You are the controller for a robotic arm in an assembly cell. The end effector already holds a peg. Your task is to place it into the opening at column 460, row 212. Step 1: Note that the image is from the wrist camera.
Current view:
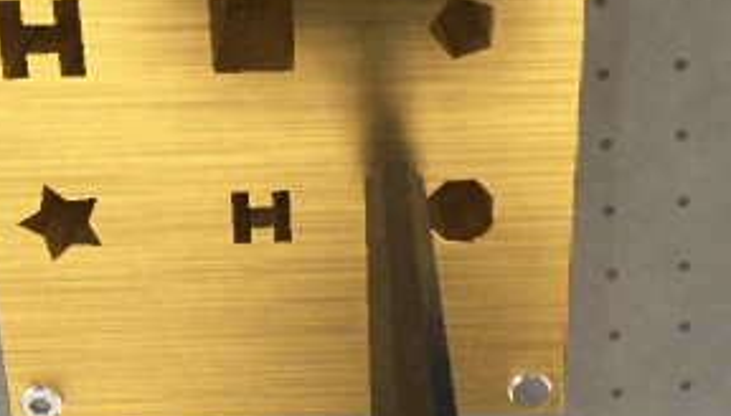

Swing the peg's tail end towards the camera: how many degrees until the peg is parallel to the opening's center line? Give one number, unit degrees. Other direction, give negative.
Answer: -1
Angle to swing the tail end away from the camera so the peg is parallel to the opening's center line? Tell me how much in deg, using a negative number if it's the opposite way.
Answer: 1
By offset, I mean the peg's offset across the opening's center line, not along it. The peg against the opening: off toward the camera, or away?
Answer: toward the camera
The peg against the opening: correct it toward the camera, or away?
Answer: away
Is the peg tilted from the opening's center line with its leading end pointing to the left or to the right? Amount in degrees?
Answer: right, 1°
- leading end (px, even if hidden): [394, 188]
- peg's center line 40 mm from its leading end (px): [407, 348]
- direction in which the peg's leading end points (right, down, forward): [0.02, -0.34, 0.94]
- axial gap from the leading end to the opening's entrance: 0 mm
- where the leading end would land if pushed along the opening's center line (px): [394, 188]
